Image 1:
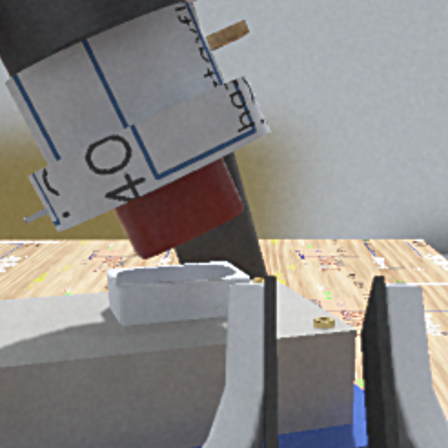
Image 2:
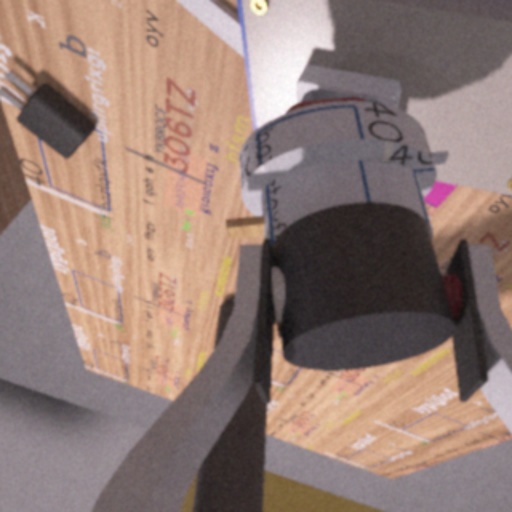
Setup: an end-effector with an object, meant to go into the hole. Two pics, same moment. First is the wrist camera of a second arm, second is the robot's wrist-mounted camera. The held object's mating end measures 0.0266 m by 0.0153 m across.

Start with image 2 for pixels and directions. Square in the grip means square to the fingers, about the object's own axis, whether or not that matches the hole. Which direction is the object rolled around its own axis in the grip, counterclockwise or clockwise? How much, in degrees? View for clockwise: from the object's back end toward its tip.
clockwise, 0.3°

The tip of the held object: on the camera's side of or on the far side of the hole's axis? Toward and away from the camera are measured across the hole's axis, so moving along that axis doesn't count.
camera's side

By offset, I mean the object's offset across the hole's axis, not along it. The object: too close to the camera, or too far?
Too close

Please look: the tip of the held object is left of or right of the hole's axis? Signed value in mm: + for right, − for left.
-4.2

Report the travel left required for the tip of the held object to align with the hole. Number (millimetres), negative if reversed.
-4.2

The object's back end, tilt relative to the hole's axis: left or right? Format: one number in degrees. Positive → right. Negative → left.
23.7

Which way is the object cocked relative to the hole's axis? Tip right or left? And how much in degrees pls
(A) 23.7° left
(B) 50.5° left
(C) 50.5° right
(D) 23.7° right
A

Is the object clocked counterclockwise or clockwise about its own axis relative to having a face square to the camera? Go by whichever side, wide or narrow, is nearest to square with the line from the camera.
clockwise
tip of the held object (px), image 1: (191, 234)
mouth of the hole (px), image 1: (176, 273)
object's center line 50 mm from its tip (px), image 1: (84, 10)
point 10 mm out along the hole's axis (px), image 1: (174, 230)
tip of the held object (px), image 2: (327, 120)
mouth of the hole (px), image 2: (343, 118)
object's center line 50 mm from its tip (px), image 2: (355, 267)
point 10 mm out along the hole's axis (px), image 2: (336, 138)
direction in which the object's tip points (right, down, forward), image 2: [-0.14, -0.90, 0.42]
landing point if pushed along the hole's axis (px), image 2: (336, 100)
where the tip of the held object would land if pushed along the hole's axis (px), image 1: (193, 276)

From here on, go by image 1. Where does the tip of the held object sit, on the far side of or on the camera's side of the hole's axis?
camera's side
